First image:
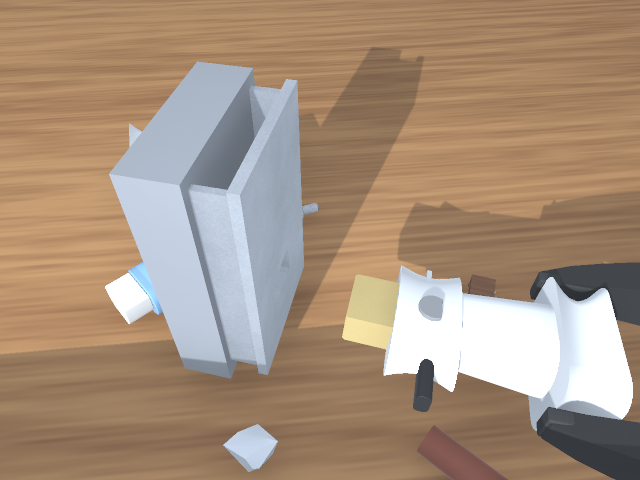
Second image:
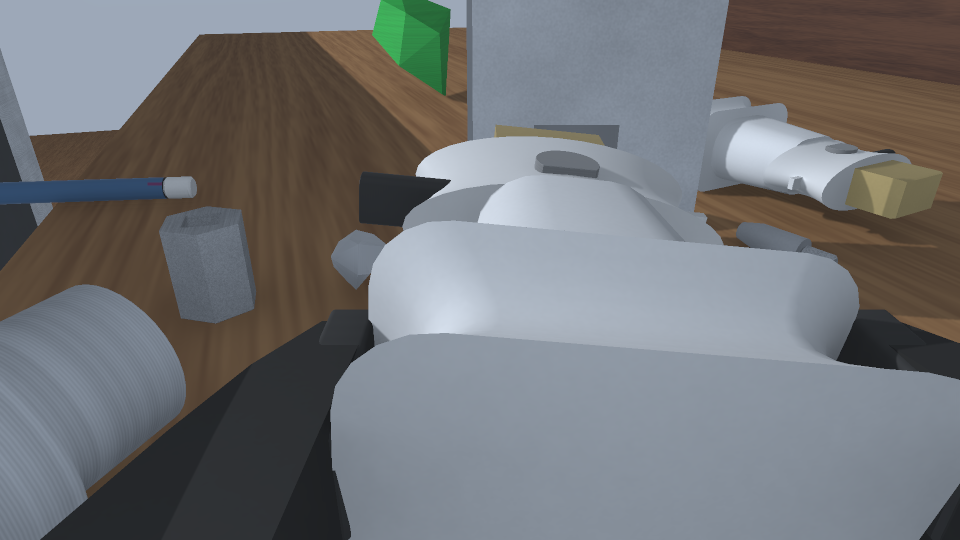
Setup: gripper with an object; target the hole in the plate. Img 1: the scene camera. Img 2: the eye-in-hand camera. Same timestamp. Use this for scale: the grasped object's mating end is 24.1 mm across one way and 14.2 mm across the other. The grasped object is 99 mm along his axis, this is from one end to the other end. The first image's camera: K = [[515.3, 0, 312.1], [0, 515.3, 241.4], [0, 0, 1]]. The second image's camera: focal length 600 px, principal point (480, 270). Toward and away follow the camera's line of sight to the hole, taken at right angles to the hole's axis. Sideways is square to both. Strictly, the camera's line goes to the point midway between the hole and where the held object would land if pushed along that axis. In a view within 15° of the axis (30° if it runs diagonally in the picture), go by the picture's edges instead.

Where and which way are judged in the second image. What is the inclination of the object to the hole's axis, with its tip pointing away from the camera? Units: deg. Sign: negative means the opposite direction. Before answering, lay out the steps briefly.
If it were straight, the object would be seen about 16° from end-on
It's seen about 20° from end-on
Its rear end leans 20 - 16 = 4° away from the camera, so its tip points towards the camera
So: -4

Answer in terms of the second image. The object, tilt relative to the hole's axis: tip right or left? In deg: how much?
right, 2°

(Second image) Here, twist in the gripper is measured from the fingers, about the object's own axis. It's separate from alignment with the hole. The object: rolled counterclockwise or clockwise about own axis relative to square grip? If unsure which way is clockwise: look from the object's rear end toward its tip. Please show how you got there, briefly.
Across its tip, its midline runs from (494, 152) to (589, 162)
Square in the fingers, that would run from (494, 157) to (590, 157)
So it's rolled about 6° clockwise
So: clockwise

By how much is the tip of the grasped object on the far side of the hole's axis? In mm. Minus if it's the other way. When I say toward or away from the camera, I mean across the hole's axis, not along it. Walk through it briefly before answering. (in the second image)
The second image: tip at (542, 157), hole at (575, 150)
The first image: tip at (349, 305), hole at (281, 277)
Let g be the gap along the axis, d the offset away from the second image's camera, and s the offset to the right in the second image
s ≈ -8.5 mm
In the second image it looks -2.4 mm out along the axis: 0.29 g + 0.95 d + 0.08 s = -2.4
In the first image it looks 29.7 mm out along the axis: 0.98 g + 0.21 d + 0.04 s = 29.7
Solving: g = 33.2 mm, d = -11.9 mm
So: -11.9

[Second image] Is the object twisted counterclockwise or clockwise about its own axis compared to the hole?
clockwise

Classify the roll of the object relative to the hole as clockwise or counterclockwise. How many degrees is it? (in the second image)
clockwise, 6°

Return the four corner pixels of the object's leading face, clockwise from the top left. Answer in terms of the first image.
(355, 275), (351, 296), (342, 337), (346, 316)

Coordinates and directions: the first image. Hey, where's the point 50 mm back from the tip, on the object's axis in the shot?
(470, 333)

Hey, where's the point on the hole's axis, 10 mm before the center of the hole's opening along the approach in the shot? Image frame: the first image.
(302, 281)

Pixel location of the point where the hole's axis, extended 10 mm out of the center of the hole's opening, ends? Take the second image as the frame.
(580, 159)

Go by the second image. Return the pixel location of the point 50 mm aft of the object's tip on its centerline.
(570, 258)

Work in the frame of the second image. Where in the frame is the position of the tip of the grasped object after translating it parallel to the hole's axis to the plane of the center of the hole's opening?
(531, 126)

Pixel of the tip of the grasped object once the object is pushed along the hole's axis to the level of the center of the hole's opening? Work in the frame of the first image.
(271, 290)

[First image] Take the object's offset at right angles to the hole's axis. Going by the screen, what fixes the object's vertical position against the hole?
Bring it higher

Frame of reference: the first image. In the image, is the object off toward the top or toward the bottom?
Bottom

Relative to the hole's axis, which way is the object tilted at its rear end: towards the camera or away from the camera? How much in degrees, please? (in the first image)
away, 3°

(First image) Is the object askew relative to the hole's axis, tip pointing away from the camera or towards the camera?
towards
